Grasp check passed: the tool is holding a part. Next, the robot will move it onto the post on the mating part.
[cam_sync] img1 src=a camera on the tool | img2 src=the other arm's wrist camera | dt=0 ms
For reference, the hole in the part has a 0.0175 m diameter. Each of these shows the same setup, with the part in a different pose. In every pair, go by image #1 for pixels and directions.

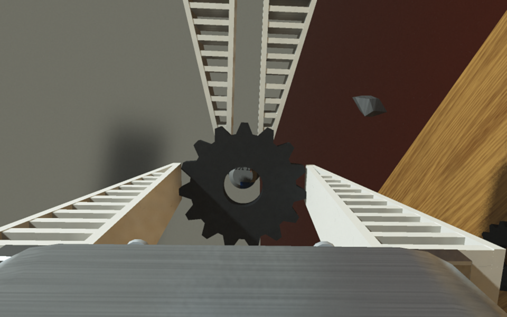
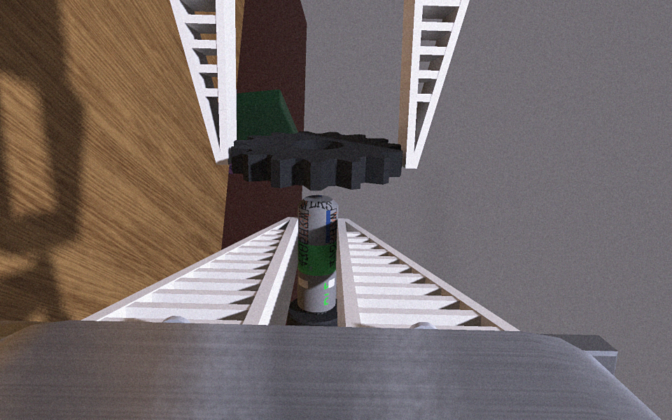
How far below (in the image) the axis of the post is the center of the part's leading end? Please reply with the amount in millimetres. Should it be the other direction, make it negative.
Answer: 2.8
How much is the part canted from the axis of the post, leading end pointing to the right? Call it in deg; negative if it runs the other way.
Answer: 0.0
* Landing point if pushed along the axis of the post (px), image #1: (243, 181)

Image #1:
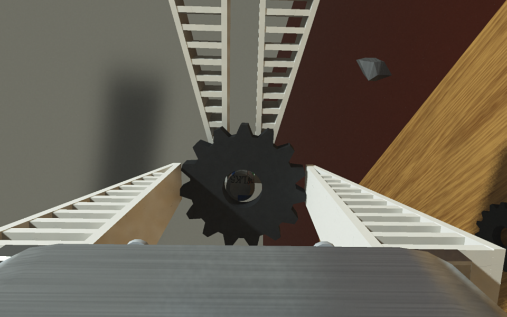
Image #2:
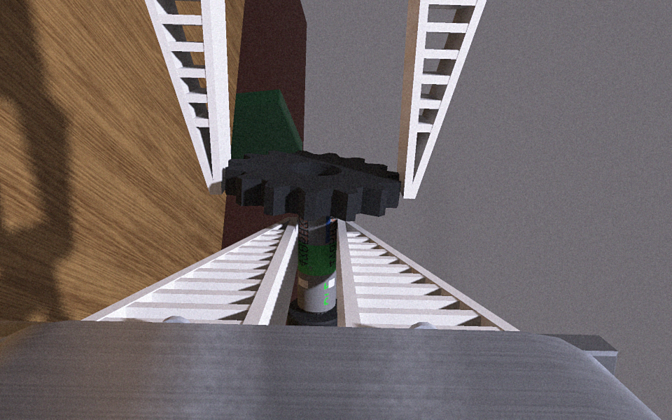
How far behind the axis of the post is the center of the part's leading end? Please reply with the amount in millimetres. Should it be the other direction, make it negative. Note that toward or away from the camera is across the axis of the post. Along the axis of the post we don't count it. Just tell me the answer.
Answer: -3.6
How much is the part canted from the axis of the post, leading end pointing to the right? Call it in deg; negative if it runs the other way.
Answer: 3.3
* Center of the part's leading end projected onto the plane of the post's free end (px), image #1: (243, 181)

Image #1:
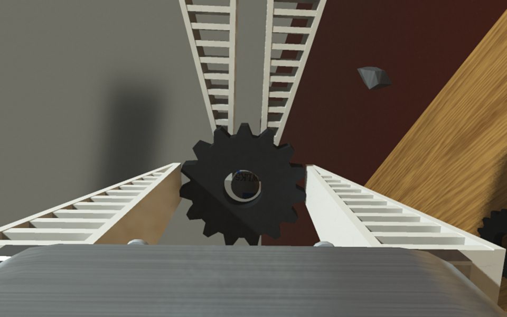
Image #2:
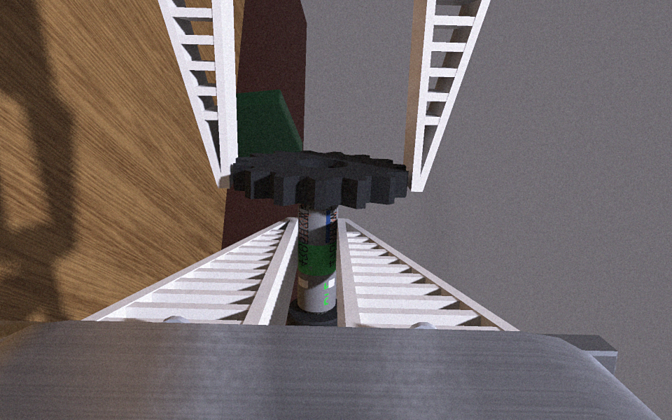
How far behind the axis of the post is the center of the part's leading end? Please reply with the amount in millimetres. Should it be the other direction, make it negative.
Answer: -2.6
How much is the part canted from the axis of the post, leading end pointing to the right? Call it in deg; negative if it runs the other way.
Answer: 1.1
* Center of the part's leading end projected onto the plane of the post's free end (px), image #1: (243, 180)

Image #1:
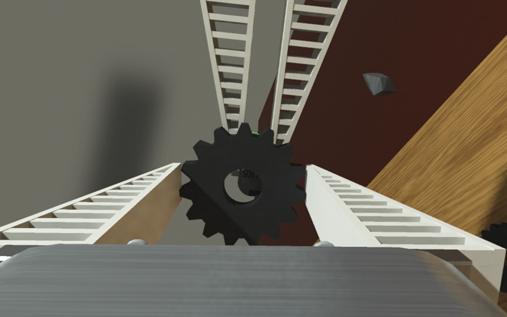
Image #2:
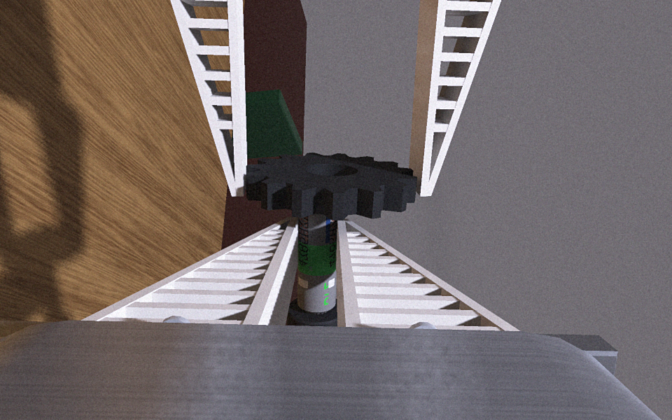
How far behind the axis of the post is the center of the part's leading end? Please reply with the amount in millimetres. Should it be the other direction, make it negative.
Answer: -0.3
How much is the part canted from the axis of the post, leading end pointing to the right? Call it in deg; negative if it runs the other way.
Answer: 0.8
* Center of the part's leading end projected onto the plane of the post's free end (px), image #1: (243, 182)
